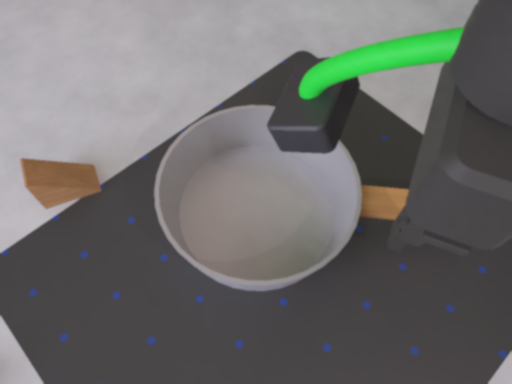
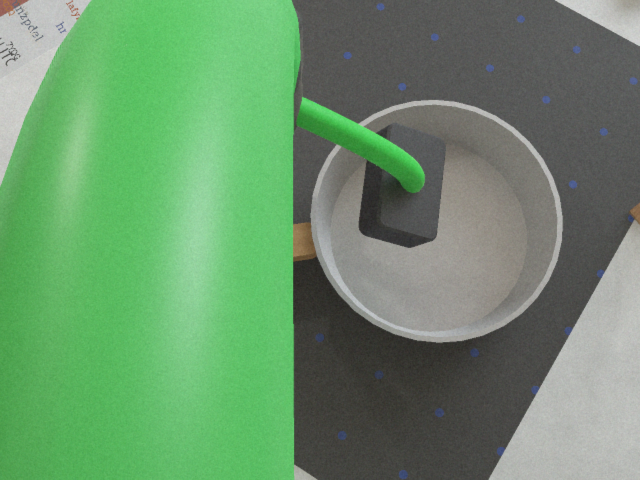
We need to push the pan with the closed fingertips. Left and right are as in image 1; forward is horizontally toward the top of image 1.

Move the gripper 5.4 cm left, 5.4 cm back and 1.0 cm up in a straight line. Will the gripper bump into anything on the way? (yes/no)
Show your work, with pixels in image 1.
Path of the gripper's tip: [396, 237] to [336, 301]
Height above the table: 3.7 cm to 4.7 cm
Nothing is in the way.
Answer: no
